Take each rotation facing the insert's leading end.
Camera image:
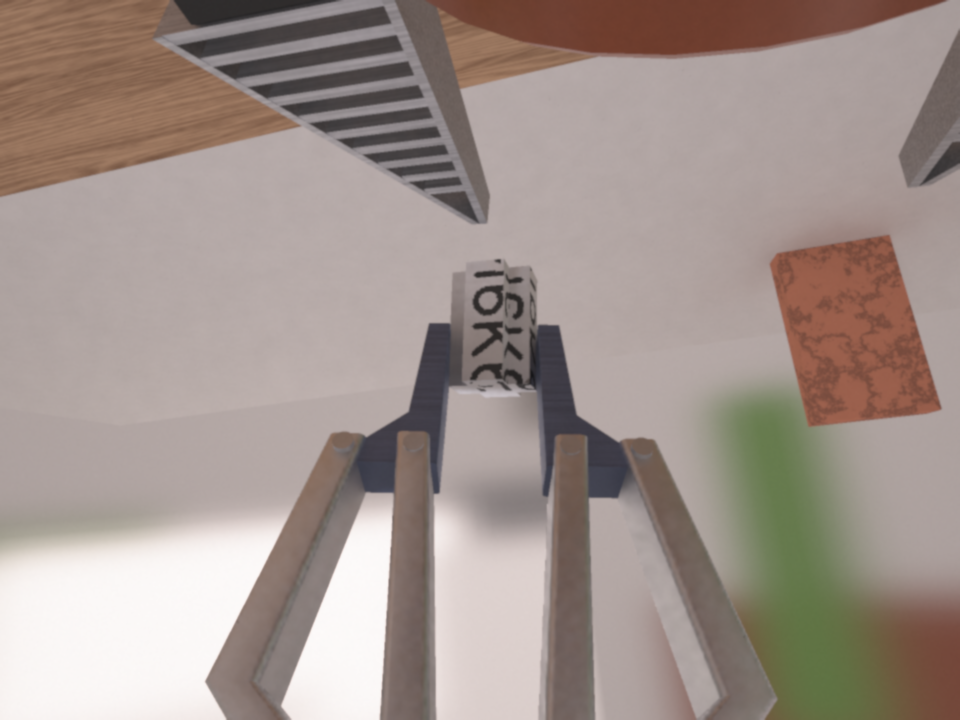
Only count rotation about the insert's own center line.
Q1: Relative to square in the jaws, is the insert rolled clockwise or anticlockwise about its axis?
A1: Clockwise

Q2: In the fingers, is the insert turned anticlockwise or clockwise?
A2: Clockwise
